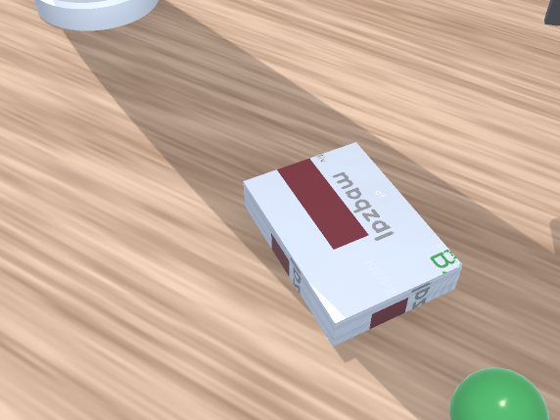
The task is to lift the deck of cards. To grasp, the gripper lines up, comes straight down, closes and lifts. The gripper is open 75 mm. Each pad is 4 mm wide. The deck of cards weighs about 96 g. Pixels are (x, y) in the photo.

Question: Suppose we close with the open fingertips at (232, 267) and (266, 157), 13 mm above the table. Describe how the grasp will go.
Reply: It slips out as the fingers close.
